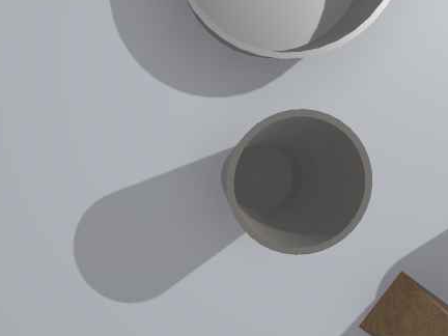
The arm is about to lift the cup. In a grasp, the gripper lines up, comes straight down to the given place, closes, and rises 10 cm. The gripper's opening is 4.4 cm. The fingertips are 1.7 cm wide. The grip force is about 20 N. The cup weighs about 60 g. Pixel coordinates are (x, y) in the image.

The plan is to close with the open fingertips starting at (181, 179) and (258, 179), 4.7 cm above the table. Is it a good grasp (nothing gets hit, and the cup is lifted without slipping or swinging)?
Yes
